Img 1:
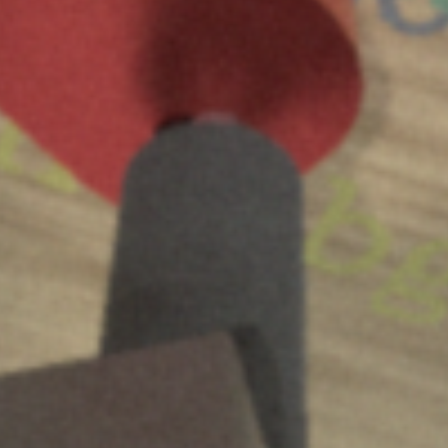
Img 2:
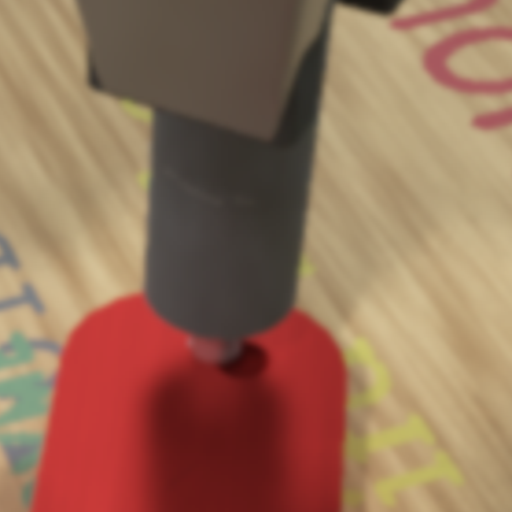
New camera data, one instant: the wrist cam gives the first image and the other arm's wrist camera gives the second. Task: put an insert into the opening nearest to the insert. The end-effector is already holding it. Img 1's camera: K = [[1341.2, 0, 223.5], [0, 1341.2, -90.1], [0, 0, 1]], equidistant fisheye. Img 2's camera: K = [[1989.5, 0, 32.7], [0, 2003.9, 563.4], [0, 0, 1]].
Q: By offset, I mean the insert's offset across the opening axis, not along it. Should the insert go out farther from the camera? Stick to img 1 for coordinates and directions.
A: Yes

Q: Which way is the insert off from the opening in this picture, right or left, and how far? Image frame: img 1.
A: Right, 3 mm
